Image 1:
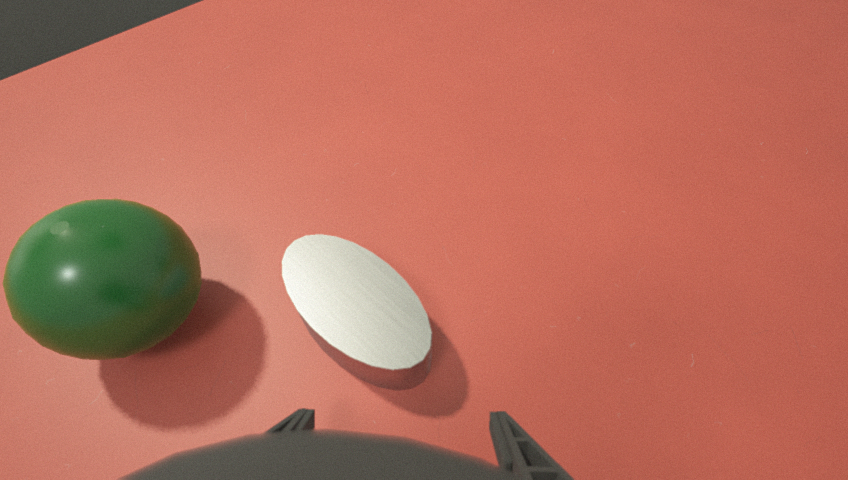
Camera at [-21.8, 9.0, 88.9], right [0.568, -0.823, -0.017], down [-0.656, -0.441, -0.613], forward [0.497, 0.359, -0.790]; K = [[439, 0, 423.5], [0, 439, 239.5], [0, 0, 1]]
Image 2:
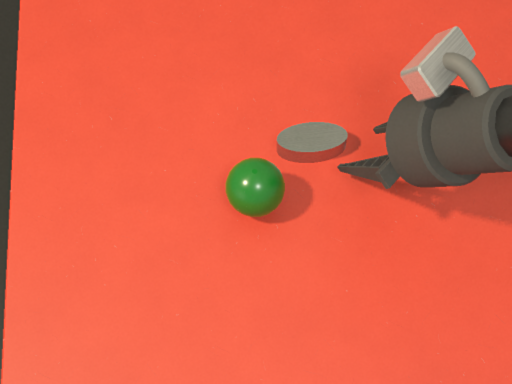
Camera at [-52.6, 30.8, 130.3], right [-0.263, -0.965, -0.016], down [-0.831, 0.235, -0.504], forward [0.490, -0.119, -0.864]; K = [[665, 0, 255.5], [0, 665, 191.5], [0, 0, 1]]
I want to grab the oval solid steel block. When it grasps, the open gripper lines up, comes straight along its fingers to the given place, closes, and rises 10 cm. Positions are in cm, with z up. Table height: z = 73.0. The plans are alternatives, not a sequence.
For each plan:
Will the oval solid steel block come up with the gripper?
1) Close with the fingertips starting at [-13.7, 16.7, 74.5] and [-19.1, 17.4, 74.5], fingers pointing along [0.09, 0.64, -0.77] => Yes
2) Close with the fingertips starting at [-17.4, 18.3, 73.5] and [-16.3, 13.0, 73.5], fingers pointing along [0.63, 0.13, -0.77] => No
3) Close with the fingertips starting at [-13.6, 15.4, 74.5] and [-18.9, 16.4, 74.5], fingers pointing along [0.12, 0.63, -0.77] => Yes
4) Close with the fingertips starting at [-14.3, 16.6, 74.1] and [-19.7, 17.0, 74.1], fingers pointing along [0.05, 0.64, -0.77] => Yes
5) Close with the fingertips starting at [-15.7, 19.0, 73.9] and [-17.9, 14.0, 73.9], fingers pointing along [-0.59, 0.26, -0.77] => No
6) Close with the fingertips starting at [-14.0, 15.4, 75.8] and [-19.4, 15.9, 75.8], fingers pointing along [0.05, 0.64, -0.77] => No
